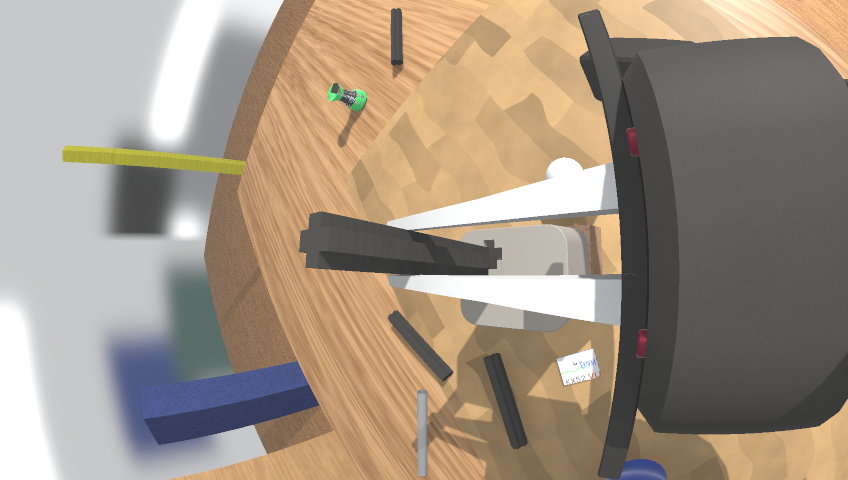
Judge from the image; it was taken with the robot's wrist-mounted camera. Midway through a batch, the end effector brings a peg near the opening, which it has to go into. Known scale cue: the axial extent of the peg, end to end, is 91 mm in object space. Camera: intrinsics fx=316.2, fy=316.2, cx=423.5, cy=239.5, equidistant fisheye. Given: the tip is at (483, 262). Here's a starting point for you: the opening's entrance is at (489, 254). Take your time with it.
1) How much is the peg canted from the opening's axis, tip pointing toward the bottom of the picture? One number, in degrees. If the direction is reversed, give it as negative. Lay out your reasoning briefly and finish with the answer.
Tip at (483, 262)
50 mm back along its center line: (415, 254)
If it were straight, that would be at (411, 270)
The difference has a component of 15.7 px toward the top of the picture
At about 2.86 px/mm, that's 15.7 / 2.86 = 5.5 mm
Its rear end leans asin(5.5 / 50) = 6° that way, so its tip points toward the bottom of the picture
=> 6
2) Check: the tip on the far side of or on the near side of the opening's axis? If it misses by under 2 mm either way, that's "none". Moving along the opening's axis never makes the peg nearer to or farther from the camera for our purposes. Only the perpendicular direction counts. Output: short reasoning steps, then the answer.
Tip at (483, 262), opening at (489, 254)
Gap along the axis ≈ 13.2 mm
Pushed straight in, it lands at (496, 261)
Its miss has a component of 6.1 px to the near side
Scale that way ≈ 1.7 px/mm
Offset = 6.1 / 1.7 = 3.6 mm
=> near side
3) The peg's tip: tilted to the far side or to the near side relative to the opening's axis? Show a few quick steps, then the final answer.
If it were straight, the peg would be seen about 30° from end-on
It's seen about 28° from end-on
Its rear end leans 30 - 28 = 2° to the near side, so its tip points to the far side
=> far side
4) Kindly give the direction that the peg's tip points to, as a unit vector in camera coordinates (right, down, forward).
[0.62, 0.12, 0.77]
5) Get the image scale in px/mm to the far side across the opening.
1.7
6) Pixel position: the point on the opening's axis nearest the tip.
(476, 255)
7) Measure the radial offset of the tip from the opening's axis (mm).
5.4 mm
